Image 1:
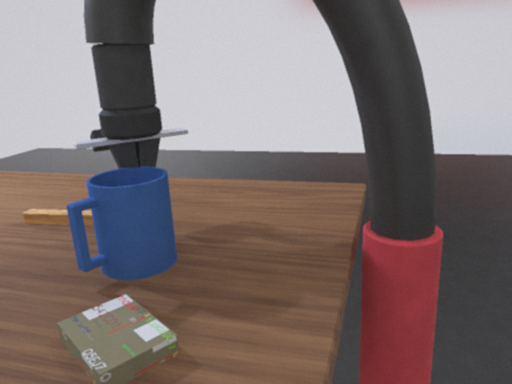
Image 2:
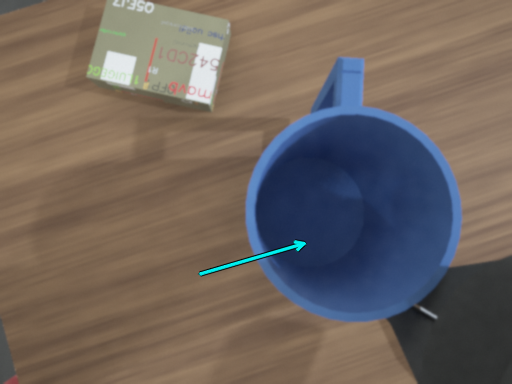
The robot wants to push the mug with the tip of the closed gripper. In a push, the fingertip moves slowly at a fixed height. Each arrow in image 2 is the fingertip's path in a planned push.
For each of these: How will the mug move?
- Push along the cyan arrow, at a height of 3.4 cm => It slides, and turns counterclockwise by about 20° (seen from above).
